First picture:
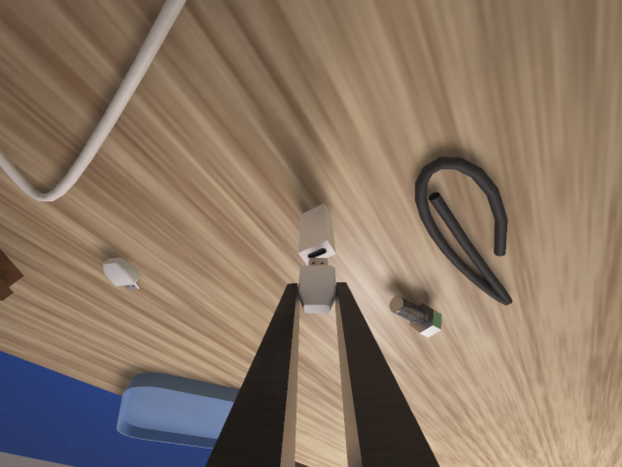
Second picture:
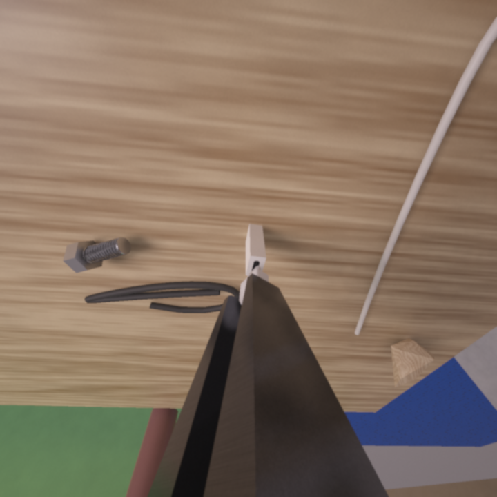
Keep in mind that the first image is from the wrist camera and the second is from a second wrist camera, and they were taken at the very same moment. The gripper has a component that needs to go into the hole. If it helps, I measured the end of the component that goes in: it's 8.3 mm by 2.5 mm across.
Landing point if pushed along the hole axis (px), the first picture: (318, 254)
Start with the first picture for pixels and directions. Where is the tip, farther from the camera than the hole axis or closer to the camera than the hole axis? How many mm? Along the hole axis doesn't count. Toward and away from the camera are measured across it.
0 mm
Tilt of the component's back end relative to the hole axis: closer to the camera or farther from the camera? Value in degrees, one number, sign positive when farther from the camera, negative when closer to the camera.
5
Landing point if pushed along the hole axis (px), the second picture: (254, 267)
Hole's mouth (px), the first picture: (317, 253)
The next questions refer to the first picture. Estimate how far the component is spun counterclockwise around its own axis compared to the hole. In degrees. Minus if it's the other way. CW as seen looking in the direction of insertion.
-27
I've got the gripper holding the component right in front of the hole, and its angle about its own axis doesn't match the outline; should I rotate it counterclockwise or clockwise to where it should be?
Rotate it 27° counterclockwise.
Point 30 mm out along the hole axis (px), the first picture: (318, 310)
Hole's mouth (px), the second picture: (255, 266)
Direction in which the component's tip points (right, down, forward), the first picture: [0.04, -0.66, 0.75]
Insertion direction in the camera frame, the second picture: [-0.01, -0.59, 0.81]
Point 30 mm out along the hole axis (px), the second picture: (258, 315)
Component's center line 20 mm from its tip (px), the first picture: (316, 299)
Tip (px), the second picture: (254, 271)
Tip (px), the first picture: (318, 259)
